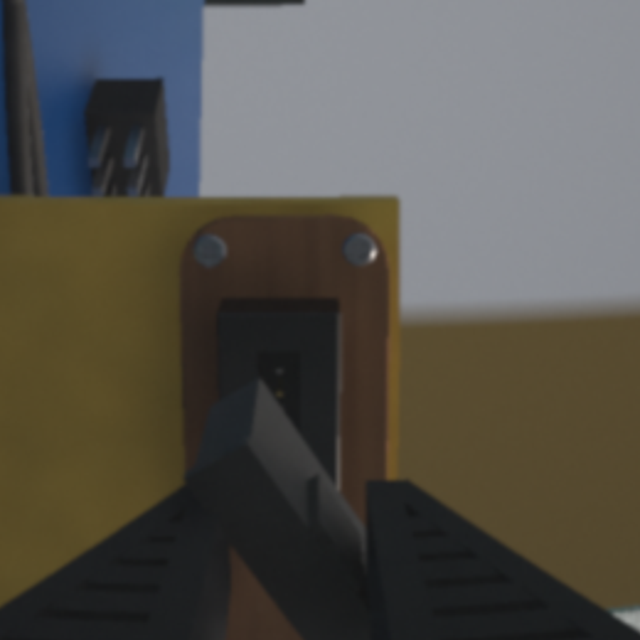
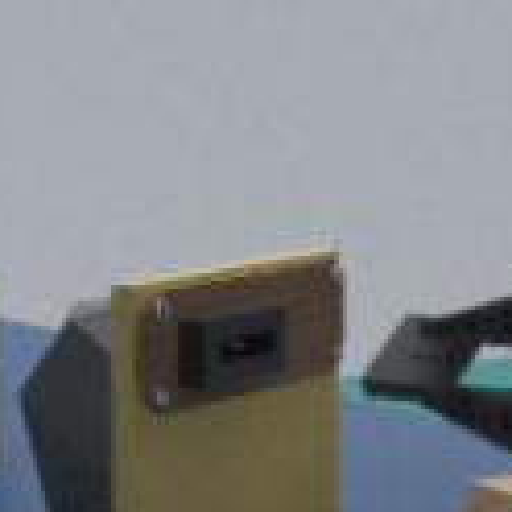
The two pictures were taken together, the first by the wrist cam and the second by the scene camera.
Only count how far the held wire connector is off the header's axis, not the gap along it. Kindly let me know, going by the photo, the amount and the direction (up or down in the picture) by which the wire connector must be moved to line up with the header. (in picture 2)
Down, 1.4 mm
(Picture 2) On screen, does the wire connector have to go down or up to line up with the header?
Down
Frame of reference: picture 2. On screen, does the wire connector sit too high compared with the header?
Yes
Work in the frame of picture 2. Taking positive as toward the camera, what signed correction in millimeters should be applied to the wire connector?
-14.6 mm
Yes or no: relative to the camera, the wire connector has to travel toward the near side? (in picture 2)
No
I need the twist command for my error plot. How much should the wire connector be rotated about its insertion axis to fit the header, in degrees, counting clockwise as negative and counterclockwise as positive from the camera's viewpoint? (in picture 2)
-32°
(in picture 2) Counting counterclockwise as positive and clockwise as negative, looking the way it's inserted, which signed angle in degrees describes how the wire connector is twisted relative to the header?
32°
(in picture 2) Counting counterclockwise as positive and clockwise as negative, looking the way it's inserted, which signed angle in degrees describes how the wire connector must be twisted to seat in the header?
-32°
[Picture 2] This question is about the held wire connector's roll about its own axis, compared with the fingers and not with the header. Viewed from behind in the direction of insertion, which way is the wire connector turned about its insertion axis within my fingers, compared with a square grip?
Anticlockwise
